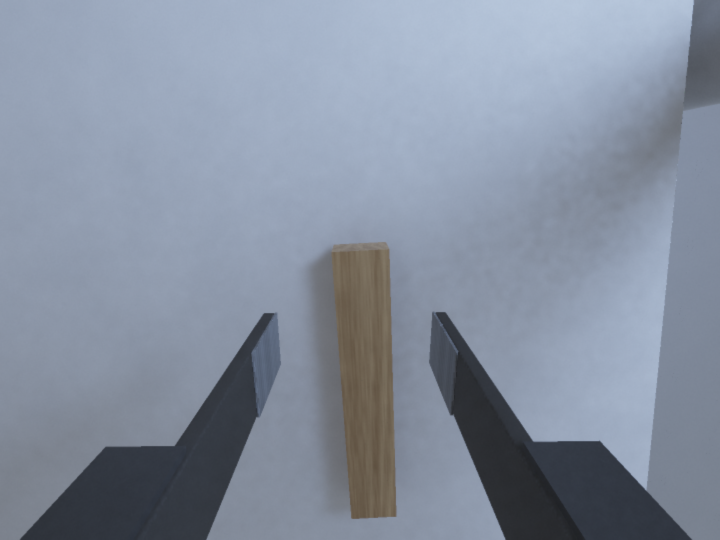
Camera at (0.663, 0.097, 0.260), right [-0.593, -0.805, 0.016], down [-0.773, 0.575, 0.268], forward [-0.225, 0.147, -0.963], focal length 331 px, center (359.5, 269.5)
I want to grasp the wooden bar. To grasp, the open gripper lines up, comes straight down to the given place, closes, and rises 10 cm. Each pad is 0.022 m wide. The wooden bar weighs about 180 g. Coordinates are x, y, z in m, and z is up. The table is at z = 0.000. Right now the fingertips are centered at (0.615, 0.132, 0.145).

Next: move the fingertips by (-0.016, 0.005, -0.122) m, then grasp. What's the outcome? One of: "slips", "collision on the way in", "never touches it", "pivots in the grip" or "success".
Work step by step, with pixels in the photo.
Open fingertips: (323, 281) and (401, 281)
Their height above the table: 0.023 m
Way in: clear.
The fingers overlap it by 0.005 m from their tips.
Width at the pads: 0.042 m
Once gripped, the pads press on it head-on.
Weight: about 180 g
Center of mass: (367, 390), 0.101 m horizontally from the middle of where it's gripped
The pads can hold that.
Answer: success

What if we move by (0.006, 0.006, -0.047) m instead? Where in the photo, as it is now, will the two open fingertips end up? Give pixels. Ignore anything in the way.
(283, 294) and (395, 293)

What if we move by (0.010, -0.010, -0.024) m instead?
(292, 285) and (424, 284)

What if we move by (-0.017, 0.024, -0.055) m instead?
(287, 337) and (389, 336)

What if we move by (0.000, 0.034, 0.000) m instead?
(214, 385) and (360, 383)
